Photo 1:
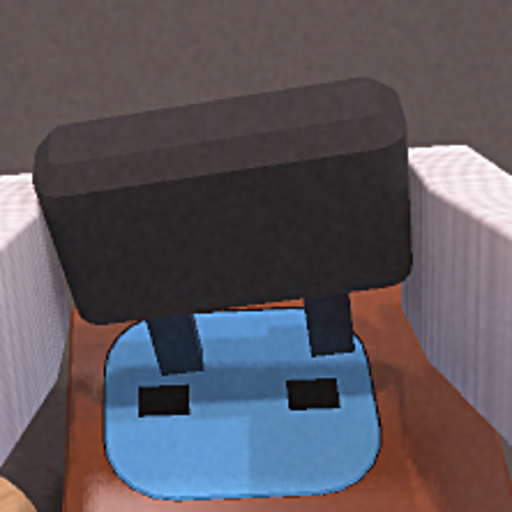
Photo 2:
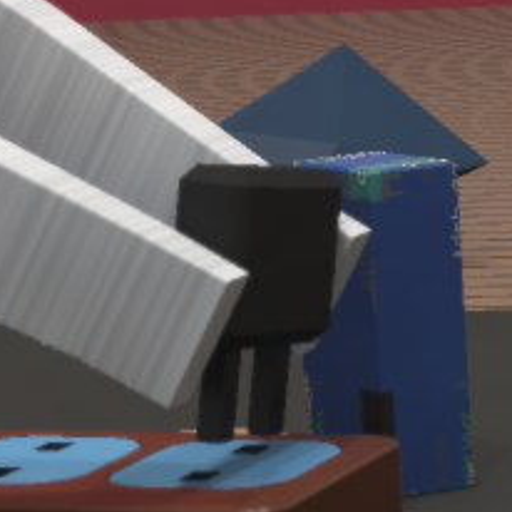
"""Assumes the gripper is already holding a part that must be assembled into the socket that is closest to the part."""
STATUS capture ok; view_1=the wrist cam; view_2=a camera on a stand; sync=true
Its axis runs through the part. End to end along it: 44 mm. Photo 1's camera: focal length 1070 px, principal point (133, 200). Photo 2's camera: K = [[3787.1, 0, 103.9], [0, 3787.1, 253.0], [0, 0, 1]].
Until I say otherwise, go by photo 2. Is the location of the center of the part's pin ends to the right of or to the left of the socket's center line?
right
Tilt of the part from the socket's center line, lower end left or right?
left
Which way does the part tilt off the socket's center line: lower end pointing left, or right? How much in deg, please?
left, 8.6°
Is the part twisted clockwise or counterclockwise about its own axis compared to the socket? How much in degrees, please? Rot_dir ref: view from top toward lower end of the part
0.0°
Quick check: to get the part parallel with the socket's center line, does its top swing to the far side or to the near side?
near side
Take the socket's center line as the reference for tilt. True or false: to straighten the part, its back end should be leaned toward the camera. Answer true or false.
true
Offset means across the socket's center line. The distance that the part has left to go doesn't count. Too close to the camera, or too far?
Too close.
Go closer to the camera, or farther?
Farther.
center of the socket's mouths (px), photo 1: (238, 397)
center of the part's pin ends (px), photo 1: (256, 355)
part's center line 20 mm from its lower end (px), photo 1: (238, 261)
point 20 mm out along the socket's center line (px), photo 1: (238, 317)
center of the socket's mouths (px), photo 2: (225, 462)
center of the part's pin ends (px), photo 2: (240, 438)
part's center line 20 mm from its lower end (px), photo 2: (251, 315)
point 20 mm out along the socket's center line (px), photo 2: (218, 342)
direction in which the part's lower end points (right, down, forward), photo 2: [-0.09, 0.99, 0.05]
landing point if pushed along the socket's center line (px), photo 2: (241, 466)
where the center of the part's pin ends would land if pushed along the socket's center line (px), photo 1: (256, 373)
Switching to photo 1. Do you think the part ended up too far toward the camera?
No
